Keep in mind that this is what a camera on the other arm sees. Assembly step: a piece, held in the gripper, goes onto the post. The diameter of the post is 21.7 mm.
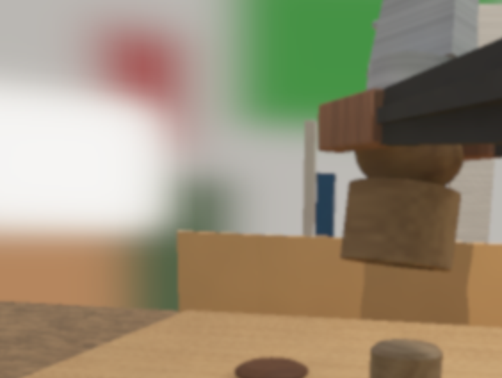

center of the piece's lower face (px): (395, 264)
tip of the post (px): (406, 345)
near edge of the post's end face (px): (406, 353)
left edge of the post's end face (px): (375, 344)
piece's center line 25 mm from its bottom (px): (405, 179)
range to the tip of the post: 17.4 cm
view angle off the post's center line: 77°
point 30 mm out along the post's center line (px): (412, 244)
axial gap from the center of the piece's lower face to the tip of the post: 23.7 mm
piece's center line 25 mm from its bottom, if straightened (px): (399, 177)
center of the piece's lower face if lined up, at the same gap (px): (411, 266)
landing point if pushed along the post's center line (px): (391, 343)

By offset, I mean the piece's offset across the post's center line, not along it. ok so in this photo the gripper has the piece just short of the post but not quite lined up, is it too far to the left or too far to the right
too far to the left

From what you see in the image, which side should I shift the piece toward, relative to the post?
The right

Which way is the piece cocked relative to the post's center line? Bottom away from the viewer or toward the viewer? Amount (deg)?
toward, 8°

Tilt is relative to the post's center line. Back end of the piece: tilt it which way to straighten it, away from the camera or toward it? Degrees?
Toward the camera, 8°

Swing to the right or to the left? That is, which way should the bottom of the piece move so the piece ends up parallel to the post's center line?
right

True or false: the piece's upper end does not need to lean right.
true

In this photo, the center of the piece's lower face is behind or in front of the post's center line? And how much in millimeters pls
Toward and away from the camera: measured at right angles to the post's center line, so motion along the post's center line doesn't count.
Can't tell exactly from this view: somewhere between 3.0 mm in front and 8.0 mm behind. A closer look or another angle would help.
